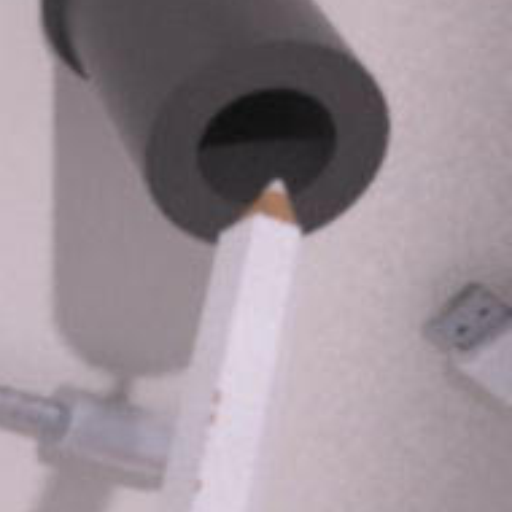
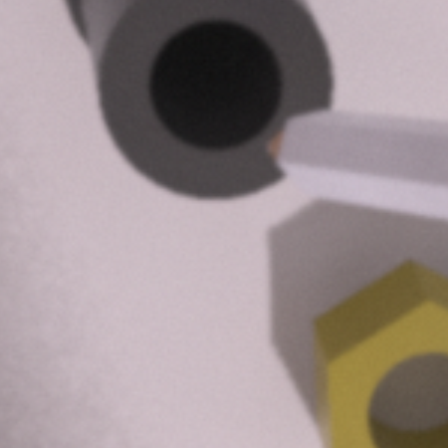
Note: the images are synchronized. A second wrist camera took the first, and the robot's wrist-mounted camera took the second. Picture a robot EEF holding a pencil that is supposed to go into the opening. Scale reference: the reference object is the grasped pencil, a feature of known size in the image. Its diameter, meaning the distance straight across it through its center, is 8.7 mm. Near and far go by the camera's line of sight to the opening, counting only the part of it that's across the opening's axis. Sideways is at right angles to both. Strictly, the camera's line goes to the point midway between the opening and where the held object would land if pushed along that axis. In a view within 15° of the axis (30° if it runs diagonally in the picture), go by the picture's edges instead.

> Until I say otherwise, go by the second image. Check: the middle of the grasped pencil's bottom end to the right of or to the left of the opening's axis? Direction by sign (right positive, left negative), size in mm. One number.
3.6

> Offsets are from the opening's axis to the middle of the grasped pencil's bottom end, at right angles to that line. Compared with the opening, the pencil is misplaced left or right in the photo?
Right

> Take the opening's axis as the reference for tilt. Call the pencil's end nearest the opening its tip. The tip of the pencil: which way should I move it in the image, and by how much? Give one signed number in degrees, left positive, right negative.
-21°

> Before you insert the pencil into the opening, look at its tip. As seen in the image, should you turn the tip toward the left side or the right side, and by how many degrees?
The right side, 21 degrees

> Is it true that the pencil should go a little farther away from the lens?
No

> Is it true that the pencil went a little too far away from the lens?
Yes

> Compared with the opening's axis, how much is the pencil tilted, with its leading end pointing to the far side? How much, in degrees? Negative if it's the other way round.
10

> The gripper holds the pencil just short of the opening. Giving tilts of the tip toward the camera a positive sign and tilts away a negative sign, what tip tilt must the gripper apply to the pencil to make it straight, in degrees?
+10°
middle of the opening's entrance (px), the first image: [266, 147]
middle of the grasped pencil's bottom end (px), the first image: [277, 184]
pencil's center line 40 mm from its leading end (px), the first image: [224, 435]
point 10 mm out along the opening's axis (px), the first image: [294, 191]
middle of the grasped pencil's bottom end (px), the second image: [271, 146]
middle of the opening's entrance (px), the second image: [215, 85]
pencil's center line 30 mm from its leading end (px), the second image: [400, 163]
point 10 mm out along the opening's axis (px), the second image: [225, 115]
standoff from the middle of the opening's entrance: 14.2 mm
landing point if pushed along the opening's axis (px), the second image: [255, 101]
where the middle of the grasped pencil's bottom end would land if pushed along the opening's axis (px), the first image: [238, 121]
